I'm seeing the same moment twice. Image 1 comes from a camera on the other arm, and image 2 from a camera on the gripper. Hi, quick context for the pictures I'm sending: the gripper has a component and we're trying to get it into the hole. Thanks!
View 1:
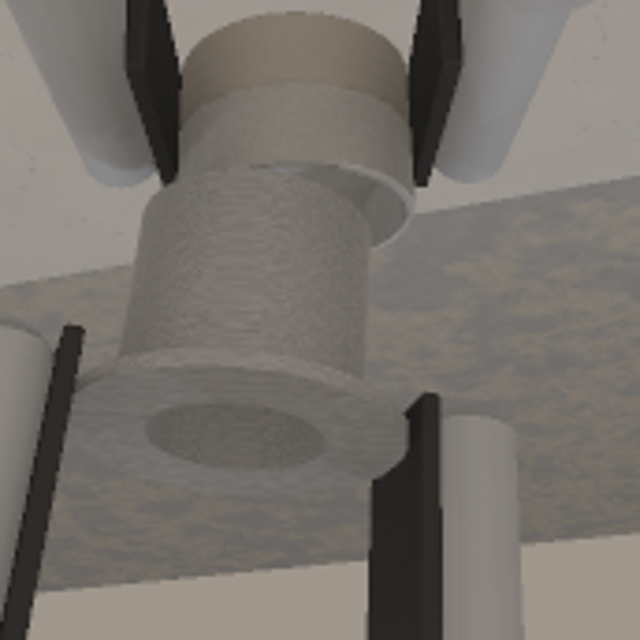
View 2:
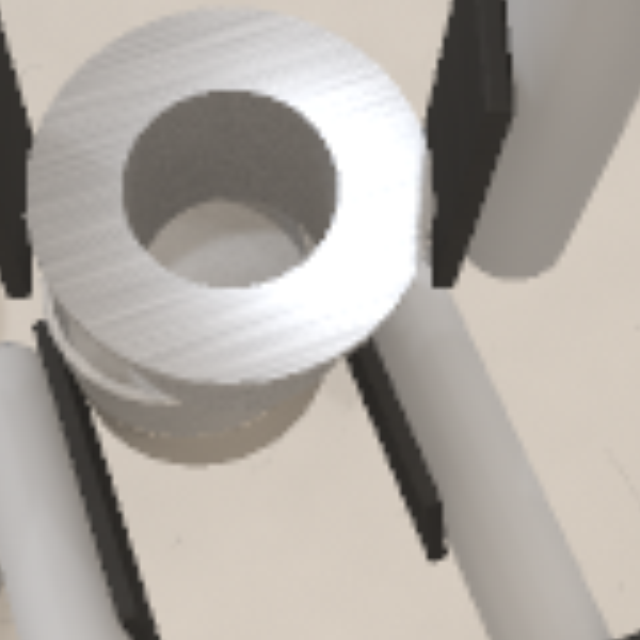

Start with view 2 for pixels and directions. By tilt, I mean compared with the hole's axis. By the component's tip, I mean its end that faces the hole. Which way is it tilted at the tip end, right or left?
left

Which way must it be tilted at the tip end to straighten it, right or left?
right

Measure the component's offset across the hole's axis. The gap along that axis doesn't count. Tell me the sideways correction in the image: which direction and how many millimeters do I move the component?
Left, 5.8 mm

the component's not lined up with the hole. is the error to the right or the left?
to the right

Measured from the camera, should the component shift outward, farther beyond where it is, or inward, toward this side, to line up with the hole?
Outward

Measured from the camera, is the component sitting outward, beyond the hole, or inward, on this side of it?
Inward

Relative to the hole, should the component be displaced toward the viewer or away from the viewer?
Away from the viewer

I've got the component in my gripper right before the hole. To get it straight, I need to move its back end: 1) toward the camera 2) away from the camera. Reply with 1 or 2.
2
